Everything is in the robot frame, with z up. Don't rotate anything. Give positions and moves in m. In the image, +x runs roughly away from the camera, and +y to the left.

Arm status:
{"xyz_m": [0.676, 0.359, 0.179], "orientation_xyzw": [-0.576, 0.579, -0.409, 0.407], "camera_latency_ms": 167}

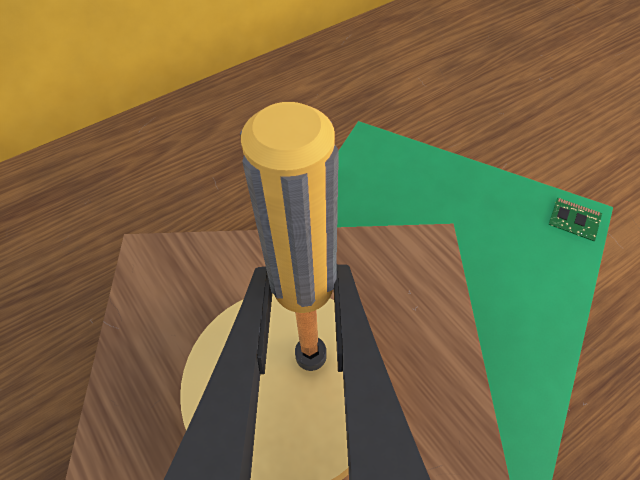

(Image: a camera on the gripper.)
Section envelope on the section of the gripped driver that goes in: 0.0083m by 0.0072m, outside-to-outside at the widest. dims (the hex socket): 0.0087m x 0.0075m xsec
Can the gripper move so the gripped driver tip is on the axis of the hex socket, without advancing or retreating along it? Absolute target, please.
[0.677, 0.359, 0.179]

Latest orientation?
[-0.576, 0.579, -0.409, 0.407]
